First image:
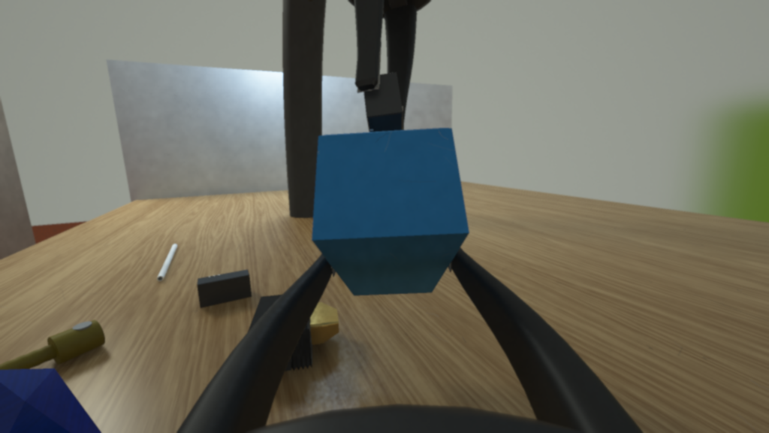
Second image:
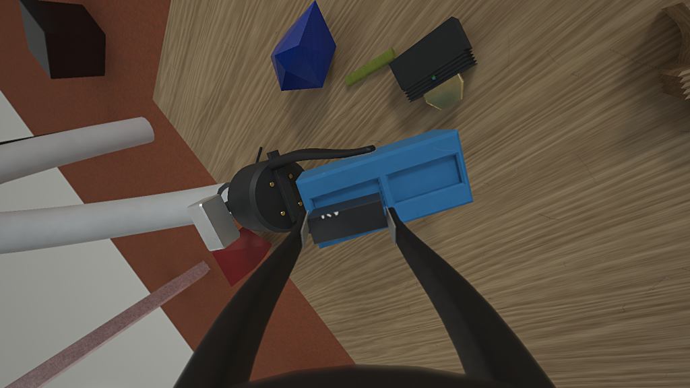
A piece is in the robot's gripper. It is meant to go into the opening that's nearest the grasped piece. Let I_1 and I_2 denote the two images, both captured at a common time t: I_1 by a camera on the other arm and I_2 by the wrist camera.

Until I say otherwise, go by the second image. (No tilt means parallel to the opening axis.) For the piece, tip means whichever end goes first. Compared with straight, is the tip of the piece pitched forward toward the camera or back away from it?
The tip is pitched back away from the camera.
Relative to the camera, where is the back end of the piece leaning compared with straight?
Toward the camera
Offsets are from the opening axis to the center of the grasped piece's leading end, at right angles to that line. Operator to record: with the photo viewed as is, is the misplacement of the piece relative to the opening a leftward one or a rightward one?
Leftward
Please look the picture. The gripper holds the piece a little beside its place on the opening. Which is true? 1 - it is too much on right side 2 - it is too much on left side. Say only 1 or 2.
2
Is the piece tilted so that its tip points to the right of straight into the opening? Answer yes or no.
yes
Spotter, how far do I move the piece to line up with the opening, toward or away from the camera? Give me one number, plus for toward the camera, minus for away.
+1.5 mm
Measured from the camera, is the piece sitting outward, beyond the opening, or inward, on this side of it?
Outward
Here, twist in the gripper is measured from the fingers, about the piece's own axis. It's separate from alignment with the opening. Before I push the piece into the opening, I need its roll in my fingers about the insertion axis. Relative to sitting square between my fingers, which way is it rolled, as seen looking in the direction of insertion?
Counterclockwise
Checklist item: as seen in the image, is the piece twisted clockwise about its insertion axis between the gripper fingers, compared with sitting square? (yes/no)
No
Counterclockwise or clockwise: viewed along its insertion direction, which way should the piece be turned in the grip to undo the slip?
It should be turned clockwise in the grip.
